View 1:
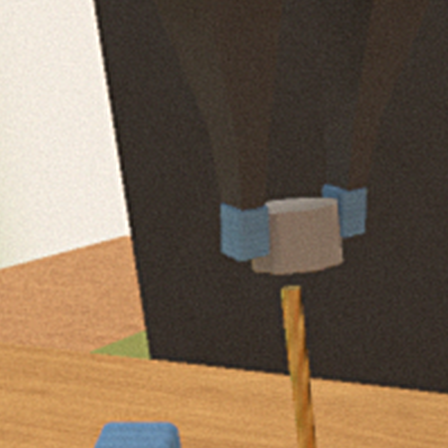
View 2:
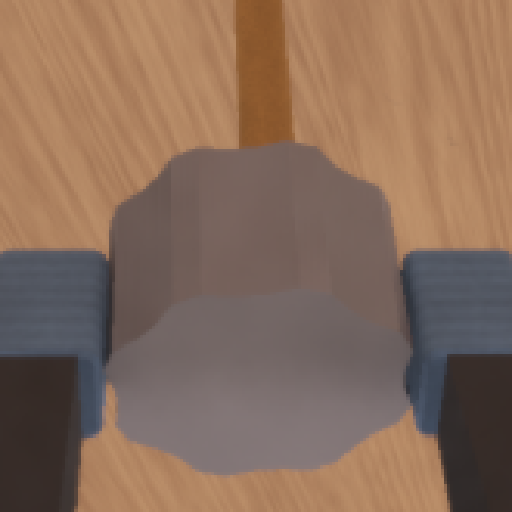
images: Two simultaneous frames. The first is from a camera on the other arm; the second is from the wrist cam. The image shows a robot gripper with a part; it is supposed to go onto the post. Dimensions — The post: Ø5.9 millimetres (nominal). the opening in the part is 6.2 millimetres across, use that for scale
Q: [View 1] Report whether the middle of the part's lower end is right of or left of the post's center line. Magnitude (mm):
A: Right, 3.1 mm
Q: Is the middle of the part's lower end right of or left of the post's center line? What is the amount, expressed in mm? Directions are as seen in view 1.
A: Right, 3.1 mm
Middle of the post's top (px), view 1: (290, 288)
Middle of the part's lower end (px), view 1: (298, 263)
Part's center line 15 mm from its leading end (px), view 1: (292, 214)
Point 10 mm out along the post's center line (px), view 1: (287, 256)
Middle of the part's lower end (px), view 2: (251, 240)
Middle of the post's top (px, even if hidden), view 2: (270, 201)
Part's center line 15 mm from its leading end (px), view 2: (258, 363)
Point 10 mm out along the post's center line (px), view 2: (275, 274)
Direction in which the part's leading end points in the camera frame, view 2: [-0.03, -0.69, 0.72]
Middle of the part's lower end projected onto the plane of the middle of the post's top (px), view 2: (249, 185)
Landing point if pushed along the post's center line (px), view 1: (301, 287)
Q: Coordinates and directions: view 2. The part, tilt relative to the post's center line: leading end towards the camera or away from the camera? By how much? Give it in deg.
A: Towards, 1°
